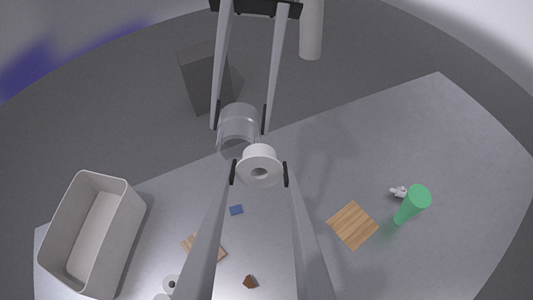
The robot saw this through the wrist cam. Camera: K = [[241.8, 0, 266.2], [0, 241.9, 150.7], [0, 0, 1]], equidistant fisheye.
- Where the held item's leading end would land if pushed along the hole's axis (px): [259, 155]
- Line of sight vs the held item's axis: 45°
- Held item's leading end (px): [259, 155]
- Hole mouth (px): [237, 151]
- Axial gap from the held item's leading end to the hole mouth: 0.5 mm

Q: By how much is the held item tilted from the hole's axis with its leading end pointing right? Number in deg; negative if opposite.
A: 1

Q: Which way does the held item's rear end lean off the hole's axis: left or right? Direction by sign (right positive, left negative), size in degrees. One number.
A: -1
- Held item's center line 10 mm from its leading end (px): [259, 165]
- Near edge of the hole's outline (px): [237, 138]

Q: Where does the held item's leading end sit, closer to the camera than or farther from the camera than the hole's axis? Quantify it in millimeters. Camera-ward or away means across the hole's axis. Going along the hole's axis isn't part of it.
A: 3.5 mm farther

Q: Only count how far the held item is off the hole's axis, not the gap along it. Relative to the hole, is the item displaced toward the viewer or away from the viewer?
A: Away from the viewer
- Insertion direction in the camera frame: [-0.04, -0.70, 0.71]
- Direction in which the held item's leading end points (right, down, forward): [-0.02, -0.70, 0.72]
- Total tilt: 1°
